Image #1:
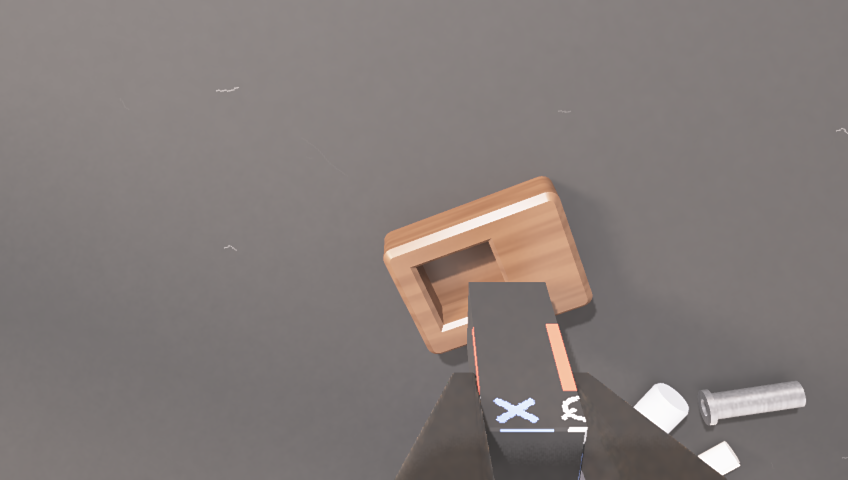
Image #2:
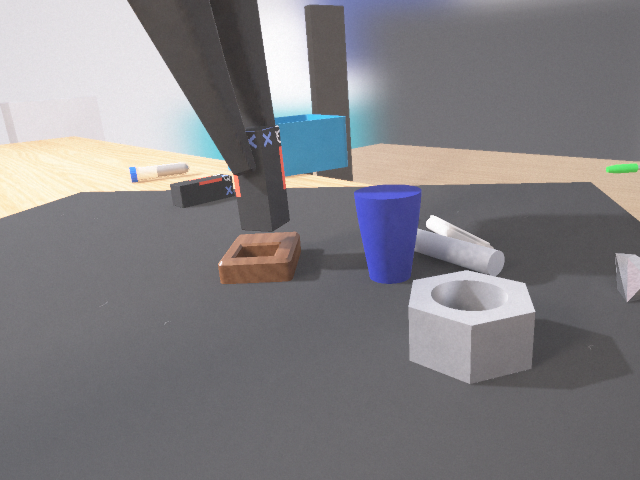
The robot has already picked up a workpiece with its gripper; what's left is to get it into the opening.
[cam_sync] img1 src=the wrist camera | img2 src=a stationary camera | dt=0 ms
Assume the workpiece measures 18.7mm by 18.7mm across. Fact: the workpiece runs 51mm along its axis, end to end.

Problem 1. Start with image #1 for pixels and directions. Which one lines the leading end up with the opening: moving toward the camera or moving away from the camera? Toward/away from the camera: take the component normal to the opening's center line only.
toward
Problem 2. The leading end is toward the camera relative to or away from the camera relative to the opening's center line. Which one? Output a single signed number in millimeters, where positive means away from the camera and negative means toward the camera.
3
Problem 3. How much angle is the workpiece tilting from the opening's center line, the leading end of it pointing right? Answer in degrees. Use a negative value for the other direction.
1
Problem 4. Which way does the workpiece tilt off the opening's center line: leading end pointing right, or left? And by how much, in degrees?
right, 1°
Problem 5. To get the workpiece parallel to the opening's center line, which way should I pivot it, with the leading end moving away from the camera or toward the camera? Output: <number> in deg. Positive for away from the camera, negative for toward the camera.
-1
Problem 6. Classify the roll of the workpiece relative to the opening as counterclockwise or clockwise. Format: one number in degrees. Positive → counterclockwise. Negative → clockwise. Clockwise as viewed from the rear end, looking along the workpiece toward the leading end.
-22
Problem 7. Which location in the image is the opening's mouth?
(465, 286)
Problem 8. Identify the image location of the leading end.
(504, 312)
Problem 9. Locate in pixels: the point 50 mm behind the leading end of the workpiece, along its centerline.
(531, 464)
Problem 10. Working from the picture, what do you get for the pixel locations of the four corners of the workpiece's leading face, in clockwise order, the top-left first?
(470, 282), (543, 282), (537, 341), (468, 341)
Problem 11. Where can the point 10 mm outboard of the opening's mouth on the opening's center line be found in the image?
(468, 308)
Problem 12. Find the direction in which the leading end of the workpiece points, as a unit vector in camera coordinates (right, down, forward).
[0.01, -0.48, 0.88]
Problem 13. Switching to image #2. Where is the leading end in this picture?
(266, 225)
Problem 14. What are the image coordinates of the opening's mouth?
(257, 249)
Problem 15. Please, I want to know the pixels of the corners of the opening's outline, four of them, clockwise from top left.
(242, 244), (278, 242), (273, 255), (233, 257)
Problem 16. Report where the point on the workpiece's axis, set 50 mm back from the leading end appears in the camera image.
(253, 129)
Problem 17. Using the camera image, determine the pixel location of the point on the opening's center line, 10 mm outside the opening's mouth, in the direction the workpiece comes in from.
(255, 231)
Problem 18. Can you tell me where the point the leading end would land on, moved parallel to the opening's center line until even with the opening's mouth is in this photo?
(268, 244)
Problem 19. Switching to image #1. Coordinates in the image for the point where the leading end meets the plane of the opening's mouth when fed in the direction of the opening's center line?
(499, 290)
